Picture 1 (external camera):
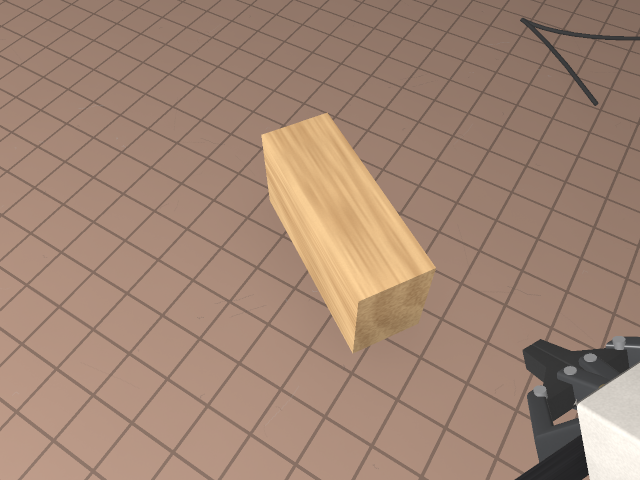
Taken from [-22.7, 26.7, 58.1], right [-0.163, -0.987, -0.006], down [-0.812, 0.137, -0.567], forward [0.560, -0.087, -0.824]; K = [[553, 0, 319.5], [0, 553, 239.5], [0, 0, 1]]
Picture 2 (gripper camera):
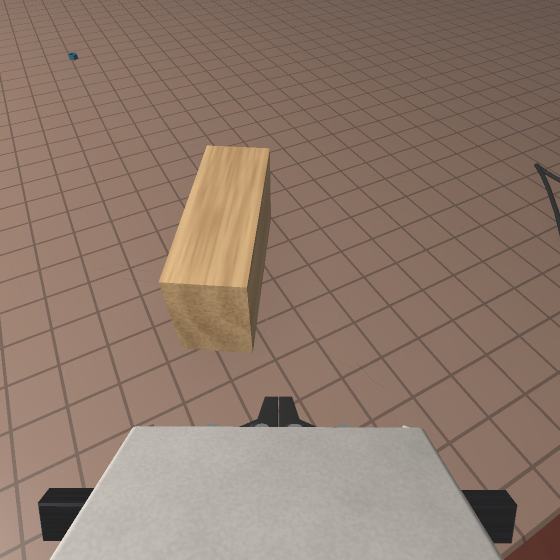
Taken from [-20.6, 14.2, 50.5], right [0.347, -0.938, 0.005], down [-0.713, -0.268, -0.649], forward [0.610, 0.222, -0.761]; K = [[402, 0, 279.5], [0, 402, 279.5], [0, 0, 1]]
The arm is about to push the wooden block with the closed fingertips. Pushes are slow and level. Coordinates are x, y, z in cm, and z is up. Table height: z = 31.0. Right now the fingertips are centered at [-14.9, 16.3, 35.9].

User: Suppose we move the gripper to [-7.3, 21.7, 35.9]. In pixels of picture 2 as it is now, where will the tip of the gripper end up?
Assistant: [232, 240]

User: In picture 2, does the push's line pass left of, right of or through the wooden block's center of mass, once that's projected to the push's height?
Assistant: Through it

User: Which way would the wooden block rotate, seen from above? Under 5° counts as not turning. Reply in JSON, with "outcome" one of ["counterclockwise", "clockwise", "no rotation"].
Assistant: {"outcome": "no rotation"}

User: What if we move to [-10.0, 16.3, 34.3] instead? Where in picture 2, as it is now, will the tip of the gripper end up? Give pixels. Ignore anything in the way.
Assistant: [314, 329]

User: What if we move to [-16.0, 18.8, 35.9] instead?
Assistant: [204, 413]
